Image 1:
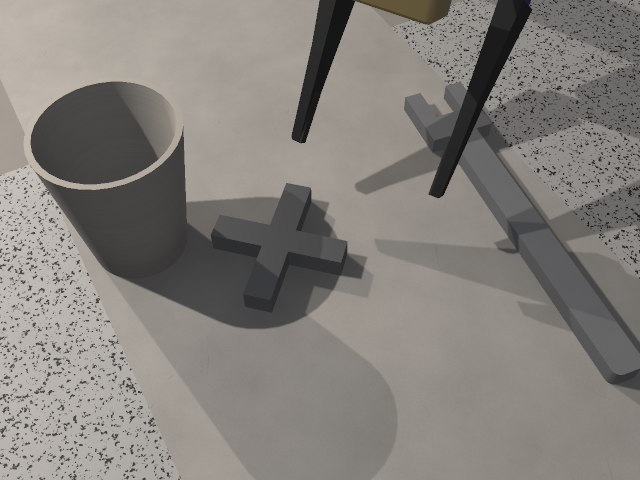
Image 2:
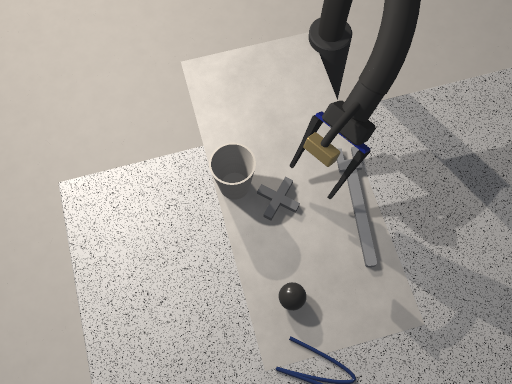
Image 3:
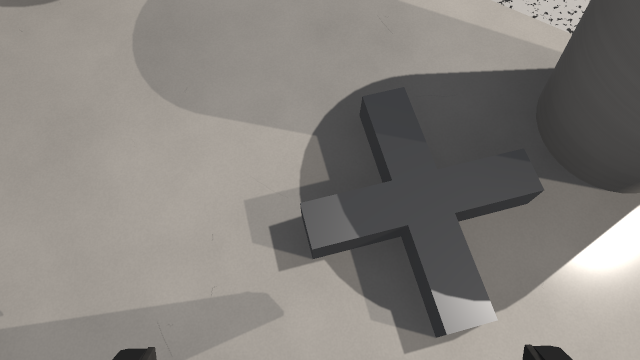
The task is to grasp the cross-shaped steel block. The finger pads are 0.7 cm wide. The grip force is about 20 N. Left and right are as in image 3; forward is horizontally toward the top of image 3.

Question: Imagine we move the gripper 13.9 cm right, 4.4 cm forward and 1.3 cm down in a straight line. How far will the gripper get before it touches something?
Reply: All the way
